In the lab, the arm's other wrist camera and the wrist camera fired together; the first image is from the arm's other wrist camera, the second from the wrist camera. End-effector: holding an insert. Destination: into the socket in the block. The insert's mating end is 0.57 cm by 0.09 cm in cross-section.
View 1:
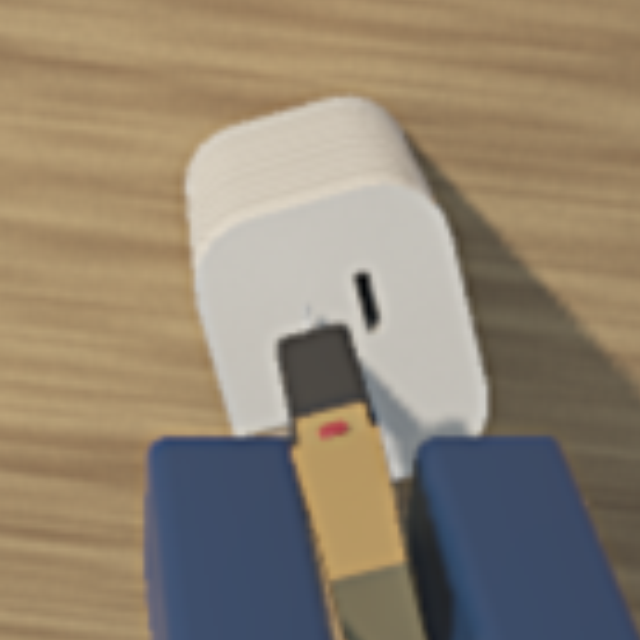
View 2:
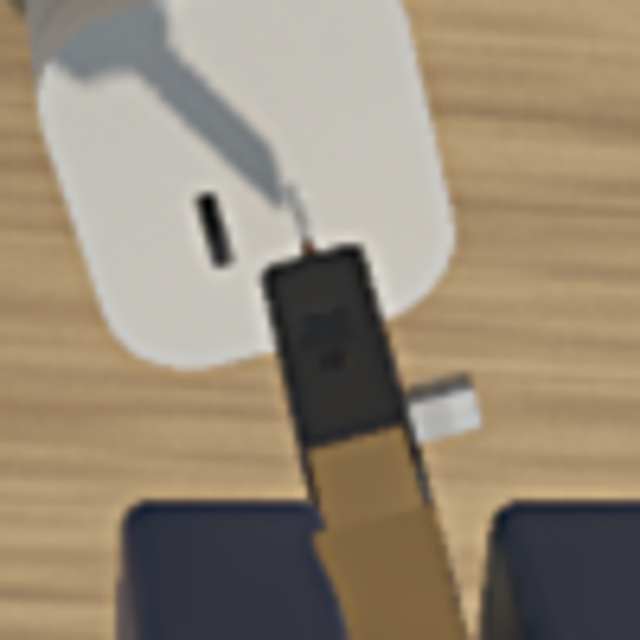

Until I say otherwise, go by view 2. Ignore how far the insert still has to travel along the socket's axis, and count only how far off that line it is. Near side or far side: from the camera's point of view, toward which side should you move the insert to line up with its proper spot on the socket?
Far side

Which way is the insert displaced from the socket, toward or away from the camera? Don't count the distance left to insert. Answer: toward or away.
toward

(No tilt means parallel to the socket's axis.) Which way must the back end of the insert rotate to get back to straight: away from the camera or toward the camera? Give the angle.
Away from the camera, 2°

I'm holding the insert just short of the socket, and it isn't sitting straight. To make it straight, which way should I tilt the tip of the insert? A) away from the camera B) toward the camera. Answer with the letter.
B

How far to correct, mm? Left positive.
6 mm

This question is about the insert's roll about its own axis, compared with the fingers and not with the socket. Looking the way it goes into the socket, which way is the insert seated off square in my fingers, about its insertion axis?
Counterclockwise

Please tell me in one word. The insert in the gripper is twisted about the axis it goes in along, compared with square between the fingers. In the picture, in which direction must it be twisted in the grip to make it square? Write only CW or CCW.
CW

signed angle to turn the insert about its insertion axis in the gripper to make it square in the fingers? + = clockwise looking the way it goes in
+17°
